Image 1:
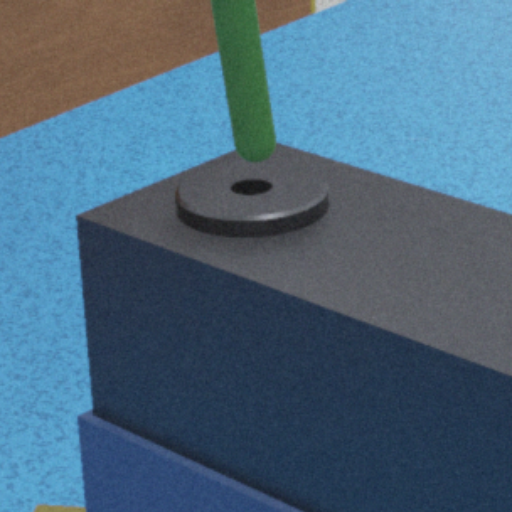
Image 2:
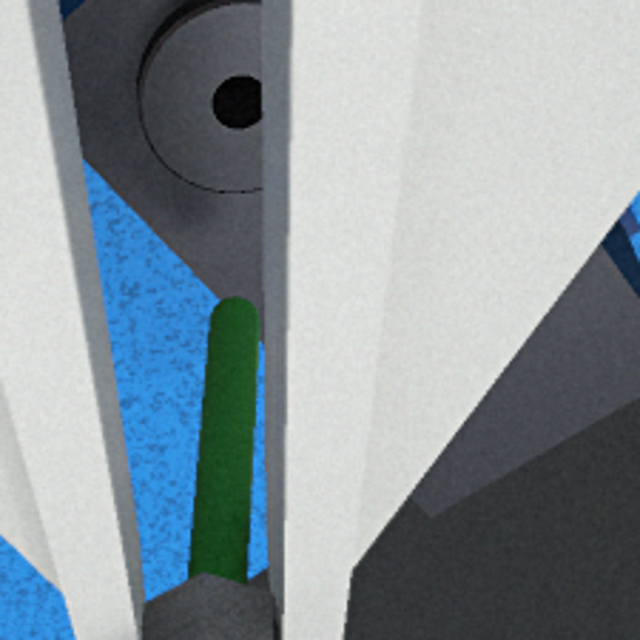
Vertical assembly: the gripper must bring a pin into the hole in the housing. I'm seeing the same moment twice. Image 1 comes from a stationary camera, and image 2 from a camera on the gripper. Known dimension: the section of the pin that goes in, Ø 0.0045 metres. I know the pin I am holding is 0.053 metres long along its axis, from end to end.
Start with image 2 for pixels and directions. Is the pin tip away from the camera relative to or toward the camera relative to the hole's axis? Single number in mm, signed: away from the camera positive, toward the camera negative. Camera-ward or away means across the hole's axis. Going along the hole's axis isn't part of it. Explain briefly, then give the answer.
Image 2: tip at (235, 307), hole at (240, 102)
Image 1: tip at (258, 160), hole at (251, 187)
Let g be the gap along the axis, d the offset away from image 2's camera, and s the offset to the right in image 2
s ≈ -2.7 mm
In image 2 it looks 16.5 mm out along the axis: 0.46 g + 0.89 d + 0.02 s = 16.5
In image 1 it looks 2.7 mm out along the axis: 0.93 g - 0.37 d + 0.09 s = 2.7
Solving: g = 8.8 mm, d = 14.1 mm
=> 14.1

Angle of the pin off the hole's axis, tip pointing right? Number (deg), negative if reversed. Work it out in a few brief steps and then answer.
Tip at (235, 307)
30 mm back along its center line: (219, 549)
If it were straight, that would be at (264, 543)
The difference has a component of 45.1 px left
At about 13.47 px/mm, that's 45.1 / 13.47 = 3.3 mm
Its back end leans asin(3.3 / 30) = 6° that way, so its tip points right
=> 6
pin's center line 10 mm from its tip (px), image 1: (243, 71)
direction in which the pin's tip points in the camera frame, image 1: [0.16, 0.86, 0.49]
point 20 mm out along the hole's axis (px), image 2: (259, 233)
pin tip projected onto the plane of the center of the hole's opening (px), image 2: (229, 251)
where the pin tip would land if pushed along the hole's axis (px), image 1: (261, 237)

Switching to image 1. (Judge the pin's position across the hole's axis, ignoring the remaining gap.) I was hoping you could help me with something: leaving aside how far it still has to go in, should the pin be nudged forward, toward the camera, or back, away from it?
back

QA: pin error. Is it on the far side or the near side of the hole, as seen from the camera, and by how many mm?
Near side, 14.3 mm
